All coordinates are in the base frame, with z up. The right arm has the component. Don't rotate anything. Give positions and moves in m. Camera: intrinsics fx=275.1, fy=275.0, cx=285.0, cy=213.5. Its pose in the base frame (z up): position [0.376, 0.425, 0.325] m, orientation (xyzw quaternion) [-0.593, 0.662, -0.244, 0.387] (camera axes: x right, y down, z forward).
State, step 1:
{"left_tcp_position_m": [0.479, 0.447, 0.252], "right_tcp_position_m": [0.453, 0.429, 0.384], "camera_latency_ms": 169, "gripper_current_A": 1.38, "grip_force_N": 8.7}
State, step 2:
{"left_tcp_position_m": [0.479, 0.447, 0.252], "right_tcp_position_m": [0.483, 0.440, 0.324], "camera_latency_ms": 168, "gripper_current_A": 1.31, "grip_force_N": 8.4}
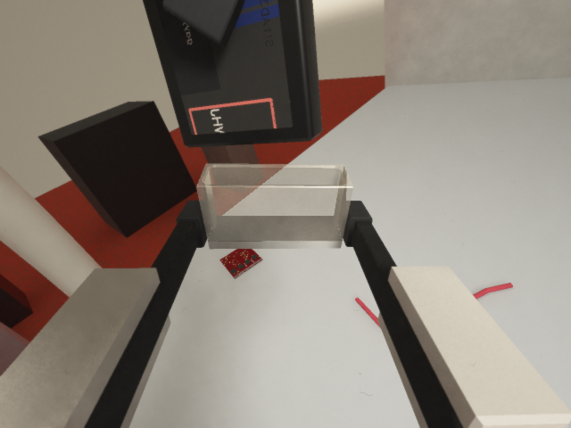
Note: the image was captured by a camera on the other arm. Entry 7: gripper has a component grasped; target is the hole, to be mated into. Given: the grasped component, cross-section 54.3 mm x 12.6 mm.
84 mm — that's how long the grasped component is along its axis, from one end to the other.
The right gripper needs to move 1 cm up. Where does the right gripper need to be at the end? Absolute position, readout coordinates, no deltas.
[0.483, 0.440, 0.334]
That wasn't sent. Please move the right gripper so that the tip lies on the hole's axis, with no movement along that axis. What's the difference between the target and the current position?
[0.000, -0.010, -0.002]
